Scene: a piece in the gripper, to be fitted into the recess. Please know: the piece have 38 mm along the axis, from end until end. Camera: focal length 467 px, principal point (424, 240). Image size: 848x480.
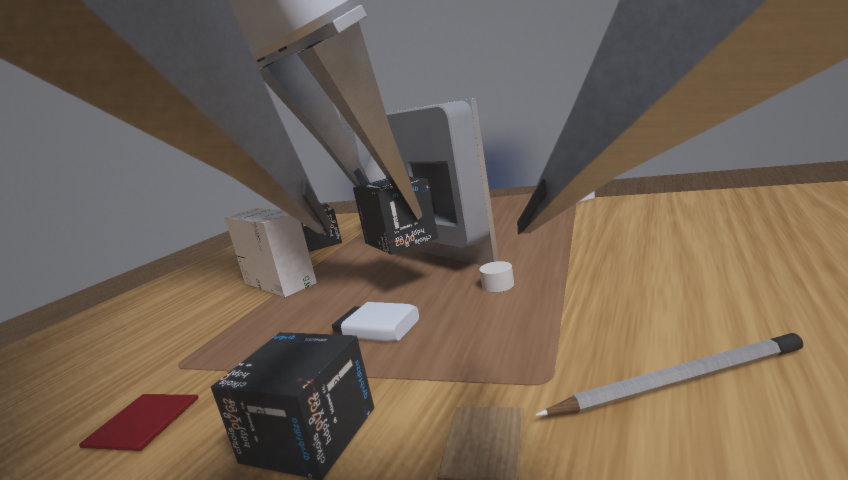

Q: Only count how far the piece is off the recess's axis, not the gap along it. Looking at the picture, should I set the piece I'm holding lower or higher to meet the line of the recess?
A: higher
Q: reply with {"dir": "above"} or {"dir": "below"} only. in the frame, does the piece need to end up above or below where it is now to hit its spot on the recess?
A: {"dir": "above"}
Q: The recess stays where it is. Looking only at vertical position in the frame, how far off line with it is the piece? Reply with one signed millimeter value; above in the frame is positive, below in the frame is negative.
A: -5 mm
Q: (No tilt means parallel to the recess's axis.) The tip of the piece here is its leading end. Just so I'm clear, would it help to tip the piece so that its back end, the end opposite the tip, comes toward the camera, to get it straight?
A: Yes
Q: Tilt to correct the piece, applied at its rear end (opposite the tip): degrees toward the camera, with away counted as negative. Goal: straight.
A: 7°
